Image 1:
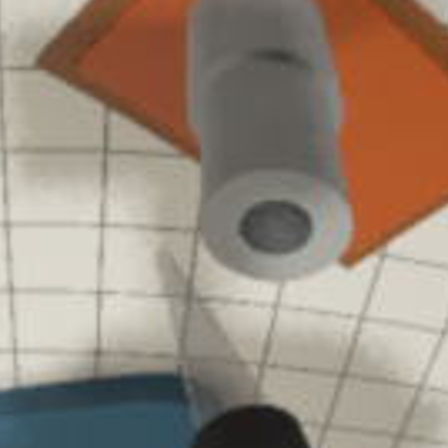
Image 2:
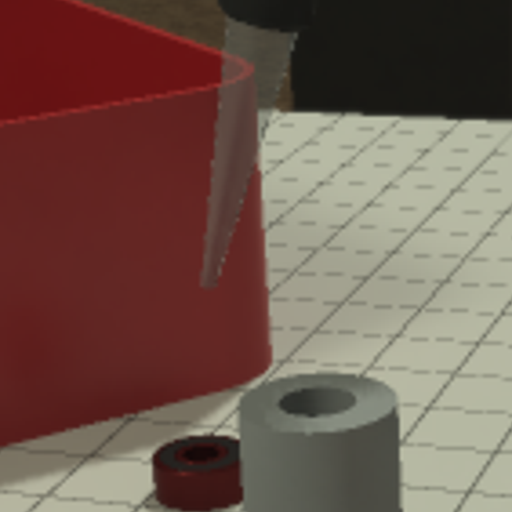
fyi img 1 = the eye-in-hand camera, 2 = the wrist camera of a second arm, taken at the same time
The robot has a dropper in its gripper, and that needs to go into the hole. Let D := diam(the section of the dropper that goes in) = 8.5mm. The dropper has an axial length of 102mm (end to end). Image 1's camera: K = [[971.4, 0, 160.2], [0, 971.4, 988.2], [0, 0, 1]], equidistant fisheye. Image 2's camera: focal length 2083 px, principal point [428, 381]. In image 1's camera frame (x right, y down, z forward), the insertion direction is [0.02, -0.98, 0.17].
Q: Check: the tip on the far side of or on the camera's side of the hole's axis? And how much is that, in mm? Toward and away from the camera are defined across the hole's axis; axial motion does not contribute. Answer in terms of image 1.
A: camera's side, 5.0 mm
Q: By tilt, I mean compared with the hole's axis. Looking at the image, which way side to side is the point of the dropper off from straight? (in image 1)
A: Left
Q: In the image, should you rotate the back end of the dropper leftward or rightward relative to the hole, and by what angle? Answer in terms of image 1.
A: Leftward, 15°
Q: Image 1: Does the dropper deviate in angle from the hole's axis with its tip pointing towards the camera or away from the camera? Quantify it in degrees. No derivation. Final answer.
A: away, 1°
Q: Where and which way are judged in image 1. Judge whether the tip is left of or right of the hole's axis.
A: left
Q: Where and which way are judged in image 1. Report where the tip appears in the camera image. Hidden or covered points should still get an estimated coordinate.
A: [161, 254]
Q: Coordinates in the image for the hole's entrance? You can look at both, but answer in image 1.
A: [276, 228]
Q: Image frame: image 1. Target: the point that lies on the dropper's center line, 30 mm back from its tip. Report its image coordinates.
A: [232, 412]
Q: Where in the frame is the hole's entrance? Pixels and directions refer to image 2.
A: [317, 401]
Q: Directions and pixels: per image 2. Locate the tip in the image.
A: [207, 286]
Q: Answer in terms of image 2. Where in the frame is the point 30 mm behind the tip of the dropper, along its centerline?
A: [256, 50]
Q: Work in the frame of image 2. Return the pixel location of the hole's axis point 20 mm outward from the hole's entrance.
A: [308, 244]
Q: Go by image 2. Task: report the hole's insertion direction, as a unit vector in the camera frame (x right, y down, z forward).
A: [0.03, 0.93, 0.36]
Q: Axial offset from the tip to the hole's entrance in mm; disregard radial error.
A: 12.7 mm
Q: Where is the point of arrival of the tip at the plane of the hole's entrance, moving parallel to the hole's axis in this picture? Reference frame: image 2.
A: [214, 383]
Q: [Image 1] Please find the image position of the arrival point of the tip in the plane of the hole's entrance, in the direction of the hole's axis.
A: [163, 199]
